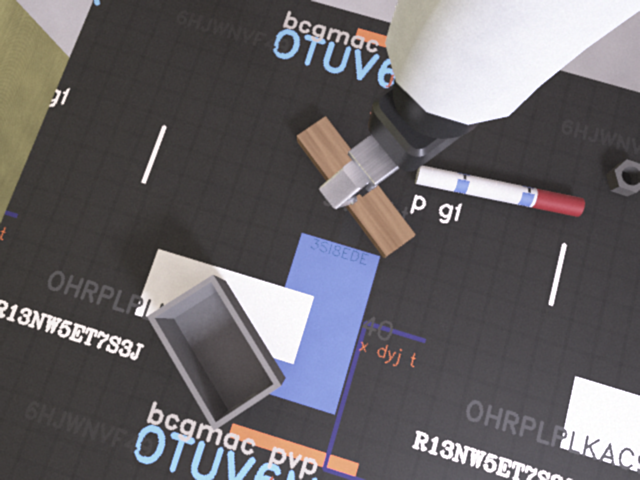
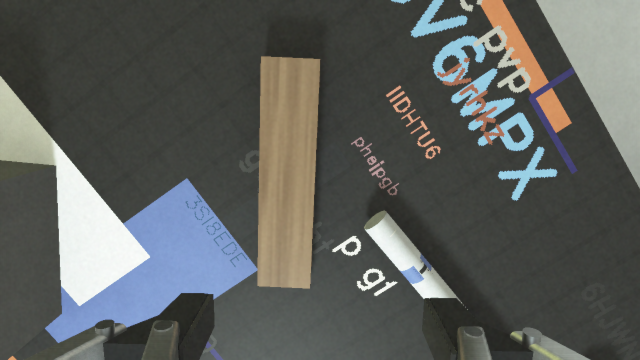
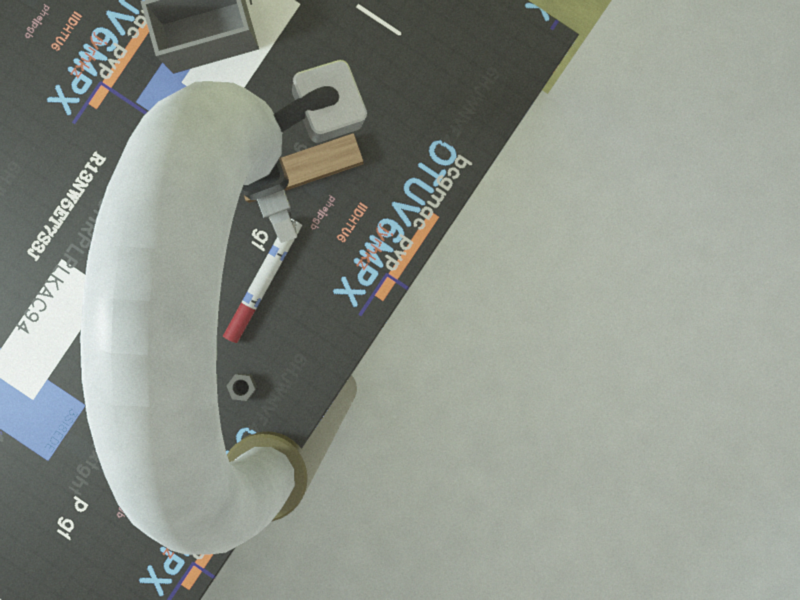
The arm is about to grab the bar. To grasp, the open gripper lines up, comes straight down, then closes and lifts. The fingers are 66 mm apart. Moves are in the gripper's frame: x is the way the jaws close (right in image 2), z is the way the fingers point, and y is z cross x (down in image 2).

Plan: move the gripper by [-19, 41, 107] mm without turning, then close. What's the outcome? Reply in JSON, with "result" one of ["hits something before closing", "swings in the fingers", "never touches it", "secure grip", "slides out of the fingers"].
{"result": "secure grip"}

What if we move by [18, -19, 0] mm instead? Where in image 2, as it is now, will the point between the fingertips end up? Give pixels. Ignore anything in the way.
[376, 257]

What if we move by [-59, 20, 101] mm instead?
[215, 248]
